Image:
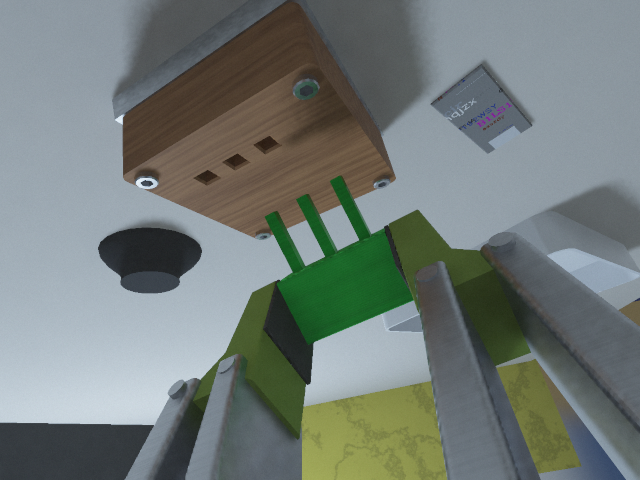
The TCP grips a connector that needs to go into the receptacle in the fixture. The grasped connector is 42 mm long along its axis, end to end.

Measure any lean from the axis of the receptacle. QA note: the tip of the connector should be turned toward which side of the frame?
Right
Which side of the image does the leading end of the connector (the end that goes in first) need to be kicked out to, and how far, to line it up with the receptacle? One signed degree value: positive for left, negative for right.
-16°
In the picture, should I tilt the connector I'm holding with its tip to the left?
No
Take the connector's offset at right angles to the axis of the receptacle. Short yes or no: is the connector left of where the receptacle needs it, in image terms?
No
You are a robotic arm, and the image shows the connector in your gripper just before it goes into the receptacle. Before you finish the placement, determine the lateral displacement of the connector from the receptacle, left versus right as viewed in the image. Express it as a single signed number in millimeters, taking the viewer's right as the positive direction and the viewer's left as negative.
+18.2 mm
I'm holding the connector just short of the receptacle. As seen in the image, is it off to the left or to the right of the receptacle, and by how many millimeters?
To the right, 18.2 mm
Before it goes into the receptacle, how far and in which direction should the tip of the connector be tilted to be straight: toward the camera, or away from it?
22° away from the camera
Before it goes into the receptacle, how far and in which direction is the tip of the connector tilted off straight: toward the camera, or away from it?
22° toward the camera
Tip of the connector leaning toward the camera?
Yes
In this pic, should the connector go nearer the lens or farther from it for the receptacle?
Nearer
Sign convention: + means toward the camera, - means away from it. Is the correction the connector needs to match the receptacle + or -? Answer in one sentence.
The correction is +.
